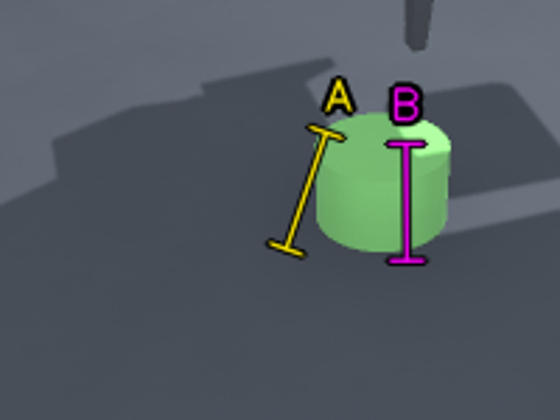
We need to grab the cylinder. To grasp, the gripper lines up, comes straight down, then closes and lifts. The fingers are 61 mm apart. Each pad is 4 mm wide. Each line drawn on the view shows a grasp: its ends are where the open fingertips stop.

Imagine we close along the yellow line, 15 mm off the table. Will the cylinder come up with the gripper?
No
